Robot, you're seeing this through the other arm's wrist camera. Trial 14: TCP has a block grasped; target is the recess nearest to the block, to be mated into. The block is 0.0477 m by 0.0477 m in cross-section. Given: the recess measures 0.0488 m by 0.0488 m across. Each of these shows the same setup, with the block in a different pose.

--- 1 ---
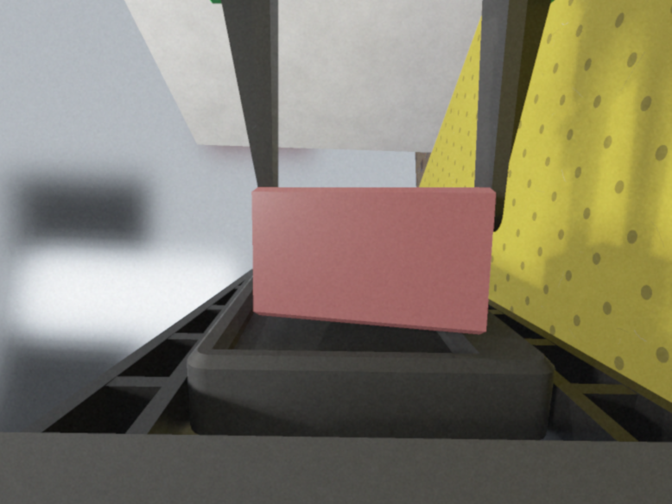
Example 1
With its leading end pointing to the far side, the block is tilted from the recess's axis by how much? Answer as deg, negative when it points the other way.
-2.5
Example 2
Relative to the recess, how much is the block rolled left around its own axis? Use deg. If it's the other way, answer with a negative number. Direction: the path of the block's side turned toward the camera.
14.6
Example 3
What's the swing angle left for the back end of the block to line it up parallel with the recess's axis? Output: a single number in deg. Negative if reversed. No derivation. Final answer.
-0.6
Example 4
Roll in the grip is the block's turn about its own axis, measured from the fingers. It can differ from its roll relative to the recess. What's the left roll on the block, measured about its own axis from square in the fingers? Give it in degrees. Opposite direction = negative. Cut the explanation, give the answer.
14.6

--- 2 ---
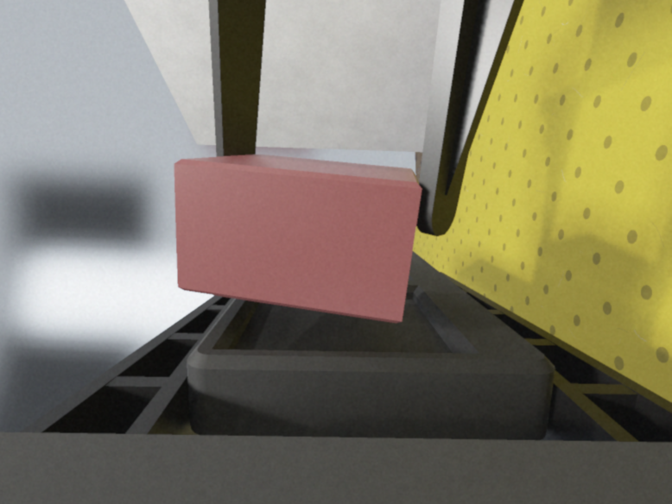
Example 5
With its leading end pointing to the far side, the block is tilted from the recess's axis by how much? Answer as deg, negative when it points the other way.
5.9
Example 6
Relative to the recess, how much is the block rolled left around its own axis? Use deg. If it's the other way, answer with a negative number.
10.2
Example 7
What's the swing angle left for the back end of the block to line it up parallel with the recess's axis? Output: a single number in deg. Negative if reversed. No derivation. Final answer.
3.7
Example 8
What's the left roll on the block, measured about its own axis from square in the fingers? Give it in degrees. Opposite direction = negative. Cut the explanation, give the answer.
-31.2

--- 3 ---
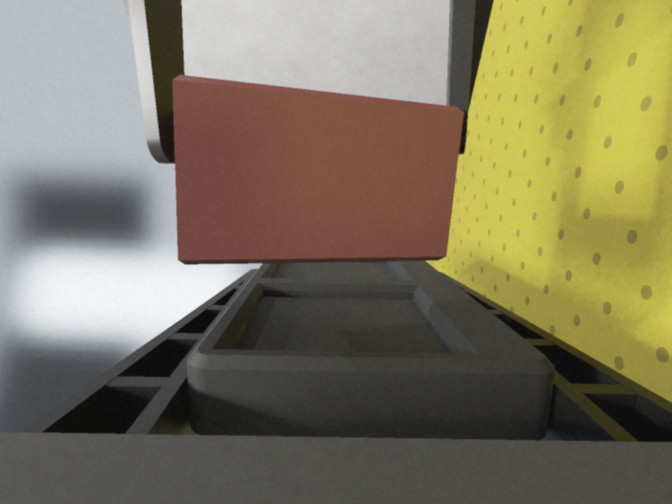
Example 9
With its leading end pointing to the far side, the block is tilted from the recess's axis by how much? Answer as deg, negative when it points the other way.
1.4
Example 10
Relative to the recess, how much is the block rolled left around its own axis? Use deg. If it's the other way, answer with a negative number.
-17.0
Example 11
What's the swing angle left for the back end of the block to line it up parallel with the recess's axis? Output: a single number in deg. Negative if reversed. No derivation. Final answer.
2.0
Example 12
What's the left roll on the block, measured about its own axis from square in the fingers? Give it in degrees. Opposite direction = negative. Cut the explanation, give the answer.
-30.6
